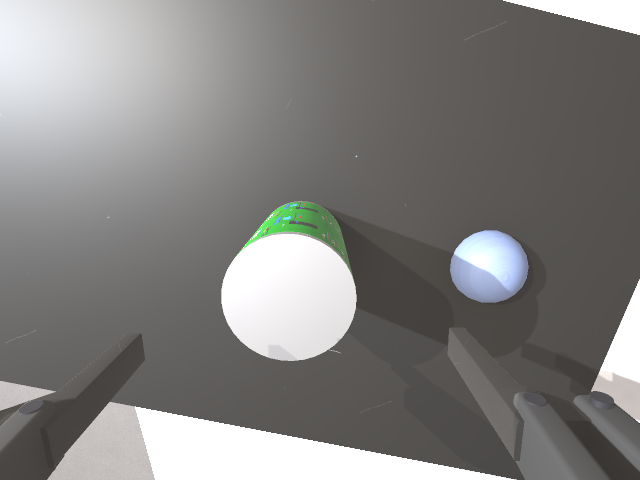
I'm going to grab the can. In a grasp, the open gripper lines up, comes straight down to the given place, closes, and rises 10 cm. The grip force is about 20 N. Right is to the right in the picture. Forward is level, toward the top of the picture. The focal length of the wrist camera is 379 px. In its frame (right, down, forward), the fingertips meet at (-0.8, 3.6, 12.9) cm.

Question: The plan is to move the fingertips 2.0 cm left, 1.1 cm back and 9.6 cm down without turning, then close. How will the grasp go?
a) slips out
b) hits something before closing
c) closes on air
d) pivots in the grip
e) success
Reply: e
